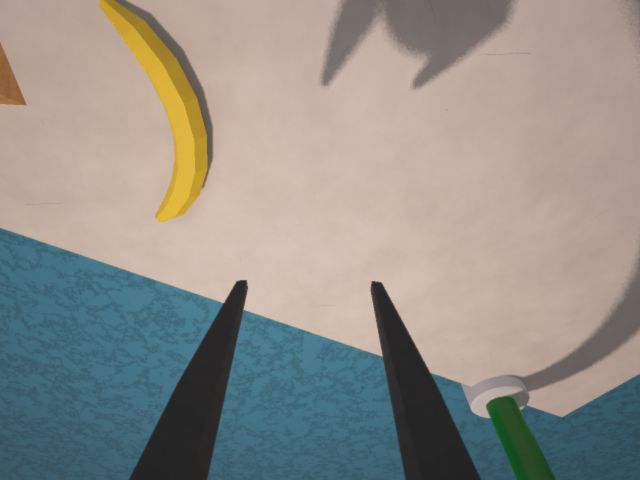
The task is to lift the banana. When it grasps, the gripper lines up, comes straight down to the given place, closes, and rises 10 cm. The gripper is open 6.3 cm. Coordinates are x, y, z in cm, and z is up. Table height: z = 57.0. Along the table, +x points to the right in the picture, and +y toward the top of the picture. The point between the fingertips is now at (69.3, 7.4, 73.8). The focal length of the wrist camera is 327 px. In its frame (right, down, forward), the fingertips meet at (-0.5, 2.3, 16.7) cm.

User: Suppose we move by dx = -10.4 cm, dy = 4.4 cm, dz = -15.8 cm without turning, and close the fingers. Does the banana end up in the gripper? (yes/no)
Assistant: yes
